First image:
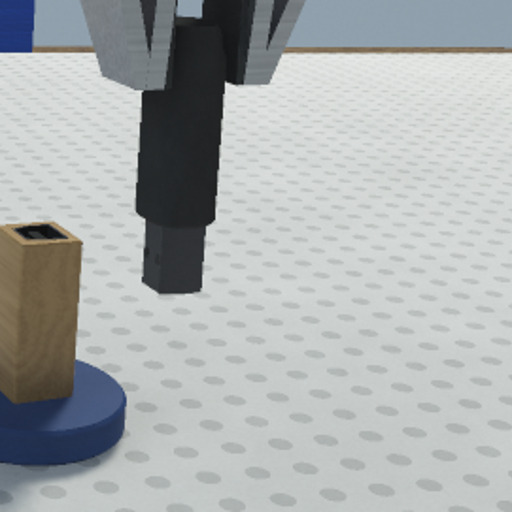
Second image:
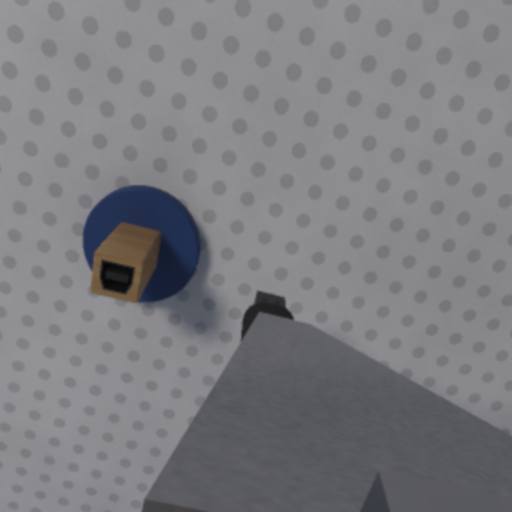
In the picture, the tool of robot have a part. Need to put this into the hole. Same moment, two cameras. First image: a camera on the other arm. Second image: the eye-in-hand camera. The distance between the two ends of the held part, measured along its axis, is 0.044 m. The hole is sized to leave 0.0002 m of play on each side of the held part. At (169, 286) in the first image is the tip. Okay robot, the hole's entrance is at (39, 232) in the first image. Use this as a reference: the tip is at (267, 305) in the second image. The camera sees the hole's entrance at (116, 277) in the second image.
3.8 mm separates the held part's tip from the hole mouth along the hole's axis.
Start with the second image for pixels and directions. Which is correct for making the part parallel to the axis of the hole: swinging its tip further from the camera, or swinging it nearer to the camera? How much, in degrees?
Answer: further, 1 deg
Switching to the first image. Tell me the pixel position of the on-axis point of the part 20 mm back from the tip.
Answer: (177, 169)
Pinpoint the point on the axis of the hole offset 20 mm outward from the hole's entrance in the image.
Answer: (44, 132)
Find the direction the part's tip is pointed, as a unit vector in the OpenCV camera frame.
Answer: [-0.04, 0.98, 0.18]
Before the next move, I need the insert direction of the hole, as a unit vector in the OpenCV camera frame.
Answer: [-0.05, 0.98, 0.18]
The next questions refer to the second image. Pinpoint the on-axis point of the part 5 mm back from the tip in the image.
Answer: (267, 312)
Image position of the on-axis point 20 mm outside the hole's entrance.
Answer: (98, 304)
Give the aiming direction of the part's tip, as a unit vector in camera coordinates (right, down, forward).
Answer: [0.00, -0.47, 0.88]
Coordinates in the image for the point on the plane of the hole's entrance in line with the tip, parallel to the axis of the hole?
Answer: (267, 300)
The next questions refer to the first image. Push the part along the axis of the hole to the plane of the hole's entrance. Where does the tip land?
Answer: (167, 308)
